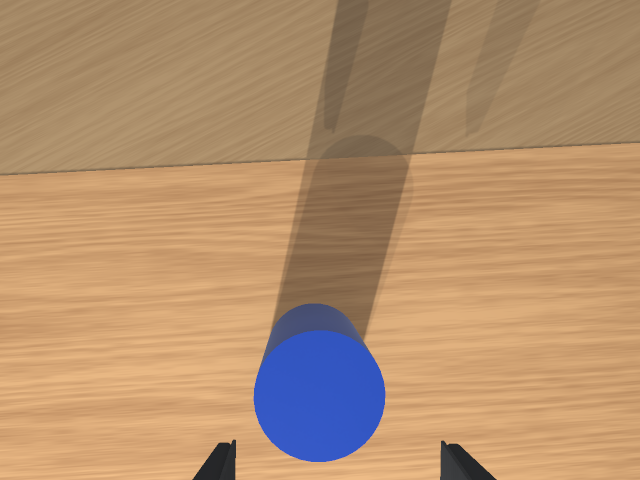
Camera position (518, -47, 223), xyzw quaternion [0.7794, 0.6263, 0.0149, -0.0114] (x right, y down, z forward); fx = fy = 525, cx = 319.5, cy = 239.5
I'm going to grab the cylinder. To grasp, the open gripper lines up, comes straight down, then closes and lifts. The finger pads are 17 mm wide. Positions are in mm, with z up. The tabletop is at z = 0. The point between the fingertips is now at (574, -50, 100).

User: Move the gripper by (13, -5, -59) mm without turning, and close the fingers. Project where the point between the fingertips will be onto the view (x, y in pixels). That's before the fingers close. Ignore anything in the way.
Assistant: (318, 438)

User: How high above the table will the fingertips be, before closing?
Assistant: 41 mm

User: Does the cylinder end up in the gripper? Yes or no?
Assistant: No

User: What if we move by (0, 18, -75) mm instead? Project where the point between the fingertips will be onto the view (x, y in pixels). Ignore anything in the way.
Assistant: (369, 375)
